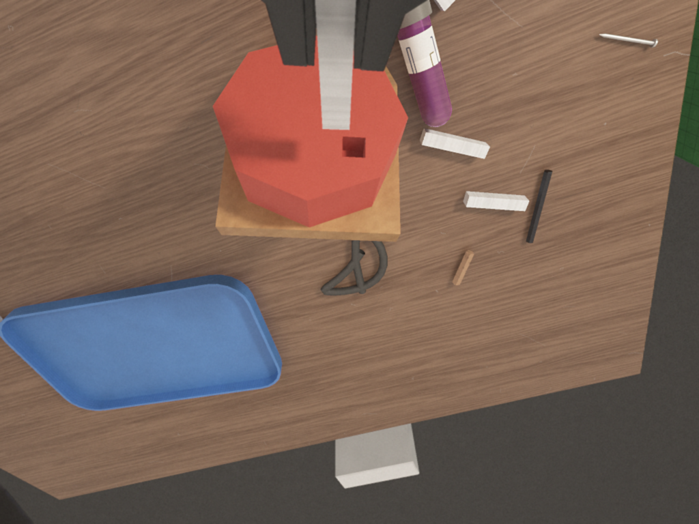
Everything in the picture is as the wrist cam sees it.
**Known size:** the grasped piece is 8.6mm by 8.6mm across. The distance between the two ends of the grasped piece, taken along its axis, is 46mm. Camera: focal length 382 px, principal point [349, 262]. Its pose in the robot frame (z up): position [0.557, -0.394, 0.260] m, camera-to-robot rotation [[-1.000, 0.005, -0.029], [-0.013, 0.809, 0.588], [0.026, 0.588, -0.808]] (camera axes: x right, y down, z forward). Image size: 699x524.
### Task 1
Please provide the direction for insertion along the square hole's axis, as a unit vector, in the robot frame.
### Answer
[0.04, 0.79, -0.61]
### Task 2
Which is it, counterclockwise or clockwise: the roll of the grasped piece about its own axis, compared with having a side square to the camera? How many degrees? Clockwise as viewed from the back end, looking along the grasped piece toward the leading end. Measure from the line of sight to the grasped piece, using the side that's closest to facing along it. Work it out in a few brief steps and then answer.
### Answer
Across its leading end, its midline runs from [323, 117] to [349, 118]
Square to the camera, that would run from [323, 118] to [349, 118]
So it's rolled about 2° clockwise
=> 2° clockwise
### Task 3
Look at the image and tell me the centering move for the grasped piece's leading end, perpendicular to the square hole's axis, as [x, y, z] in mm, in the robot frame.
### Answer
[-7.4, -1.8, -2.9]
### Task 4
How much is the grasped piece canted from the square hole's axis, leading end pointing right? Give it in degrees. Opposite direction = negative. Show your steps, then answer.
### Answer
Leading end at [336, 118]
30 mm back along its center line: [336, 40]
If it were straight, that would be at [340, 40]
The difference has a component of 4.3 px left
At about 4.01 px/mm, that's 4.3 / 4.01 = 1.1 mm
Its back end leans asin(1.1 / 30) = 2° that way, so its leading end points right
=> 2
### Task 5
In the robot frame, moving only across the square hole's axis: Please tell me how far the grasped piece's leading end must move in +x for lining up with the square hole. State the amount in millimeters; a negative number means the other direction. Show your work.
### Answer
Move right ≈ 7.1 mm, along [-0.99, 0.09, 0.05]
Move away from the camera ≈ 4.1 mm, along [-0.09, -0.60, -0.79]
x: 7.1 × -0.99 + 4.1 × -0.09 = -7.4 mm
=> -7.4
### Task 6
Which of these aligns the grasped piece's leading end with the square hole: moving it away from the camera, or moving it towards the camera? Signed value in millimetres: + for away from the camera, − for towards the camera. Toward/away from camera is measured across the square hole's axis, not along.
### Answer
4.1
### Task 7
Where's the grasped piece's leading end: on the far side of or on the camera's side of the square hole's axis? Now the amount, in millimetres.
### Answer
4.1 mm to the camera's side
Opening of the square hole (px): [354, 147]
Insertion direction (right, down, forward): [-0.07, 0.29, 0.96]
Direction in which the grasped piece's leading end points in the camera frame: [-0.03, 0.29, 0.96]
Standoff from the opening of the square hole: 21.0 mm
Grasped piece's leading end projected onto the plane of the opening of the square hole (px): [334, 154]
